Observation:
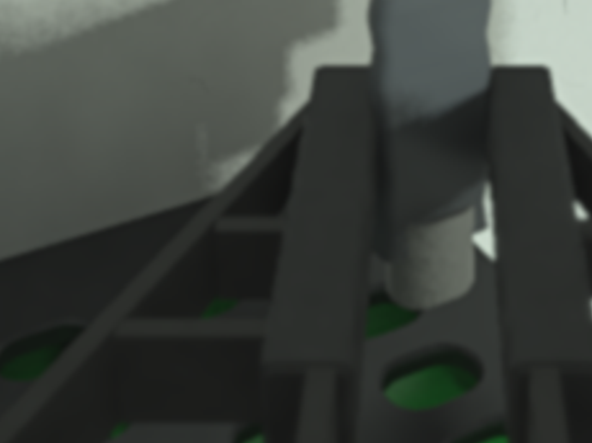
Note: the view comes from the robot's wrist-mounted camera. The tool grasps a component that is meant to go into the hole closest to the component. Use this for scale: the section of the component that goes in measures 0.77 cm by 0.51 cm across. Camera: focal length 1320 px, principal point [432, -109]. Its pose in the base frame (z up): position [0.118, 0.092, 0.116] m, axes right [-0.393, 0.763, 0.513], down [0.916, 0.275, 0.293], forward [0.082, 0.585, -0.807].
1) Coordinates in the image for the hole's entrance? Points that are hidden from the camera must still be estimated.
[431, 374]

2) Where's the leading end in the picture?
[430, 286]

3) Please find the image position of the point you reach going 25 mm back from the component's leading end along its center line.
[430, 23]

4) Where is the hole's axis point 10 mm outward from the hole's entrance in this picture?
[431, 276]

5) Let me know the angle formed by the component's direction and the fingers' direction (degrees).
90°

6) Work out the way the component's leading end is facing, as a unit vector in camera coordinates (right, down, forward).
[0.00, 0.94, 0.34]

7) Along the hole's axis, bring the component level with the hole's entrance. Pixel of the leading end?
[430, 349]

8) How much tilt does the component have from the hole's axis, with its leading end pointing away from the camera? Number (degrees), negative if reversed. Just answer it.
0

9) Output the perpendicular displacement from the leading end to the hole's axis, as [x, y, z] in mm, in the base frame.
[0.7, -1.4, 2.9]

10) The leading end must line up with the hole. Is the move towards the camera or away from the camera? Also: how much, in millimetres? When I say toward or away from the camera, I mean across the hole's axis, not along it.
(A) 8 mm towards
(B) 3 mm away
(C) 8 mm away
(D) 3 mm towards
D

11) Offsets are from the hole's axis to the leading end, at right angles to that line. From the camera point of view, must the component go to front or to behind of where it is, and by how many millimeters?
To front, 3 mm

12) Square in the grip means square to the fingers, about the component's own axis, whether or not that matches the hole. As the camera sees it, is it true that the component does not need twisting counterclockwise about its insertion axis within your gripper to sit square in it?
Yes

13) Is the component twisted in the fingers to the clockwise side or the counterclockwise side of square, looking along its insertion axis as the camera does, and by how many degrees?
the counterclockwise side, 31 degrees

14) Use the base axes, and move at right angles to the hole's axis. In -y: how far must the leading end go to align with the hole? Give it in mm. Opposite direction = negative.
1

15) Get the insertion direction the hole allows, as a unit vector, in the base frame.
[0.89, 0.46, 0.00]

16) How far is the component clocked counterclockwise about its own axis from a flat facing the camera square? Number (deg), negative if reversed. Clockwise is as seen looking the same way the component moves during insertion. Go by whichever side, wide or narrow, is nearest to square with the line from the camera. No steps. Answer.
31

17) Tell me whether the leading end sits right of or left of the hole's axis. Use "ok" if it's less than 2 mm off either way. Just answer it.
ok

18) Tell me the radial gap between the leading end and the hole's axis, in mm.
3 mm
